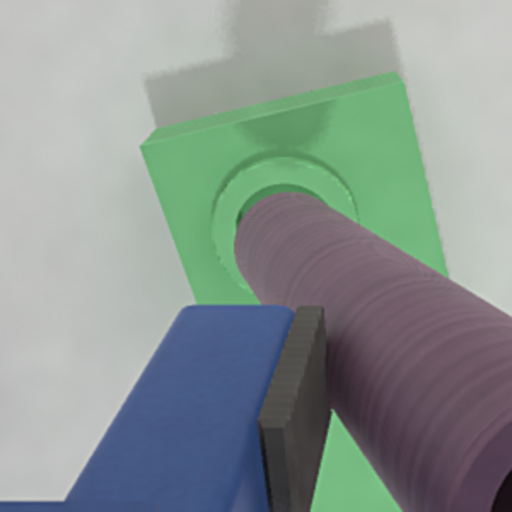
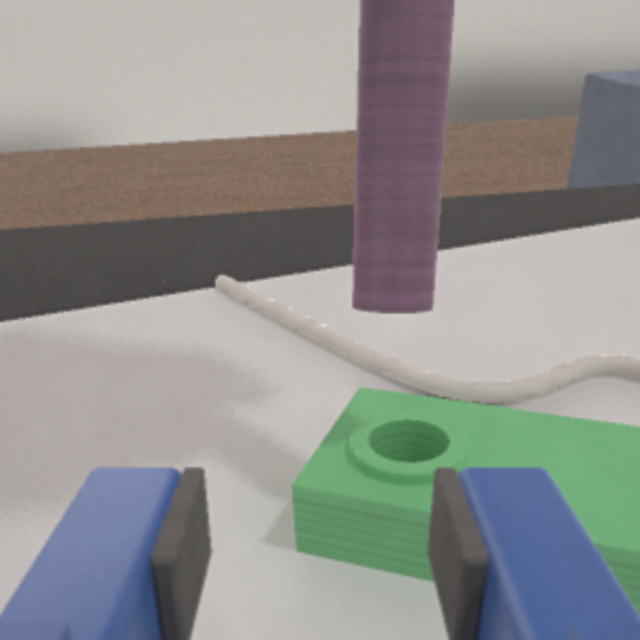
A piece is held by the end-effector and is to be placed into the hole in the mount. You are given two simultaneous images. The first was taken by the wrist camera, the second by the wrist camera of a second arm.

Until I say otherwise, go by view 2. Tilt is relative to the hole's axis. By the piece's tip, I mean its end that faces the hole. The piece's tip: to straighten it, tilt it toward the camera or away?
Away, by 14°.
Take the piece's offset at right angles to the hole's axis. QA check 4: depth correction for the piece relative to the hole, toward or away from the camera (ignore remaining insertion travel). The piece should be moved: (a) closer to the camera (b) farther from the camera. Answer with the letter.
a
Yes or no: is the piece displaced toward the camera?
No
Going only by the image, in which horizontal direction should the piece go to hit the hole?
Rightward
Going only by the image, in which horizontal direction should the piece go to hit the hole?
Rightward
